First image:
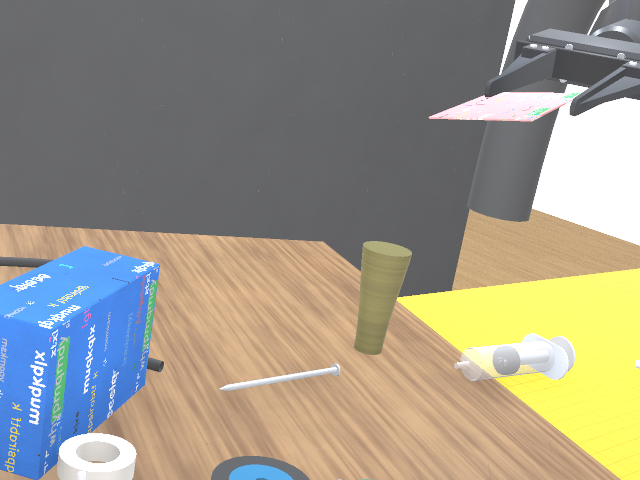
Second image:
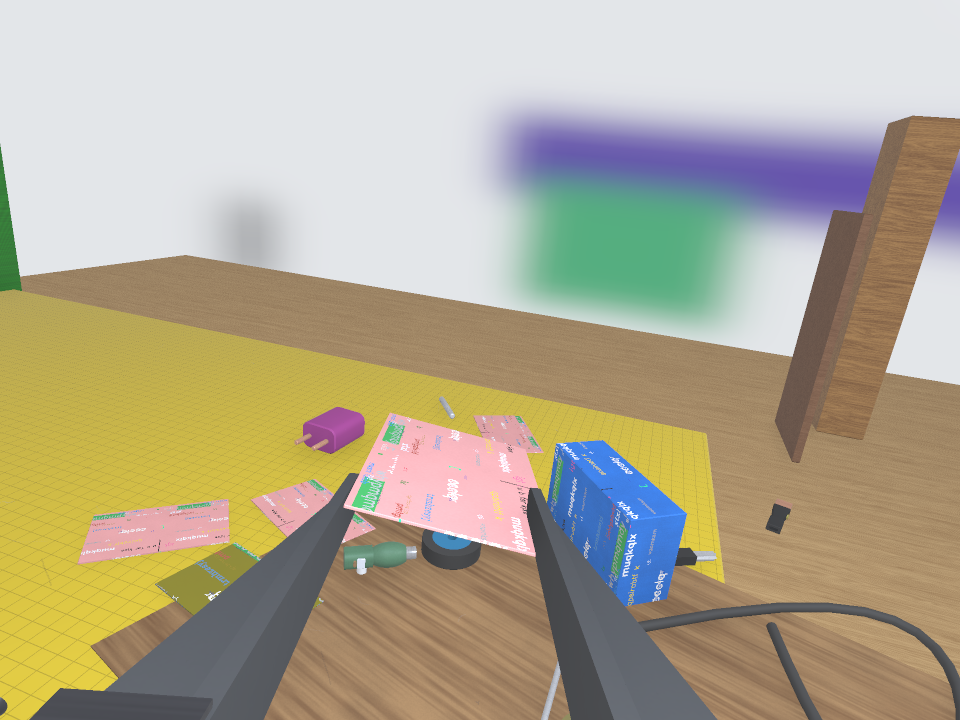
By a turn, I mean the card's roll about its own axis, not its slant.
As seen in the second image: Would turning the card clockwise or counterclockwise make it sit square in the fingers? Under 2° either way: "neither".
counterclockwise
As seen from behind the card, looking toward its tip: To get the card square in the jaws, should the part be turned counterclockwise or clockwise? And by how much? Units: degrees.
counterclockwise, 11°
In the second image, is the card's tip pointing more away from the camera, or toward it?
away
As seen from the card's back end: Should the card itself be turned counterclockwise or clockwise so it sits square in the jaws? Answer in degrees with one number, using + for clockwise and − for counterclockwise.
-11
